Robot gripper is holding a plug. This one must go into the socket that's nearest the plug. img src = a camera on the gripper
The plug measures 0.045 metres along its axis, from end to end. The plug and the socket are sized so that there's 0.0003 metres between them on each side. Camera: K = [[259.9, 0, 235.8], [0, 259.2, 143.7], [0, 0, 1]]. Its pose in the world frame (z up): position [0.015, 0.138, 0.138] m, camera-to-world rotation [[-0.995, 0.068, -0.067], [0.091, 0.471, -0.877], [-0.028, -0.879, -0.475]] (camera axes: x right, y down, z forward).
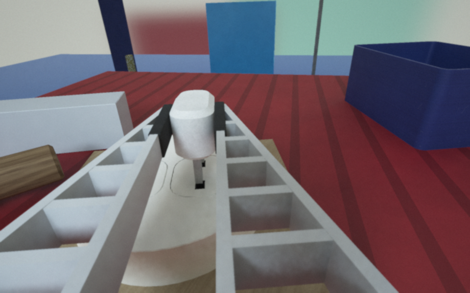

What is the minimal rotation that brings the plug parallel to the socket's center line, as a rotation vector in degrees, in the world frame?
[0, 0, 0]
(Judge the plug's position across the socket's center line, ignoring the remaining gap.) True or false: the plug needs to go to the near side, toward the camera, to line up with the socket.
True
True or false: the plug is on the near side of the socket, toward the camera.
False
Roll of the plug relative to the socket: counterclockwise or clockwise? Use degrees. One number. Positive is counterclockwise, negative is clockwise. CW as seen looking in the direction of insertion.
-1
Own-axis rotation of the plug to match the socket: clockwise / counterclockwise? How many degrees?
Counterclockwise, 1°
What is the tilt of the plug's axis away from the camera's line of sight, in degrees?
57°
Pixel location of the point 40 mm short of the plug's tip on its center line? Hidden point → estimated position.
x=194, y=108
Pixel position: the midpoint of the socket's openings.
x=200, y=173
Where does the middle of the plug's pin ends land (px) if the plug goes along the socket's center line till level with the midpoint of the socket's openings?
x=200, y=171
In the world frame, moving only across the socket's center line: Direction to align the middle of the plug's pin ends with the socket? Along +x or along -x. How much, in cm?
-x, 0.01 cm
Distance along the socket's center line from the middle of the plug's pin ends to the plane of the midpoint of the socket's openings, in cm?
0.12 cm
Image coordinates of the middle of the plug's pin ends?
x=200, y=170
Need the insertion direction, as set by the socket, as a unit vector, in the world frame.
[0.00, 0.00, -1.00]
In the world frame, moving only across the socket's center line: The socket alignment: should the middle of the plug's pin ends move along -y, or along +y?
+y
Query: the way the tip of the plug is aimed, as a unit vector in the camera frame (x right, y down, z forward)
[0.02, 0.88, 0.47]
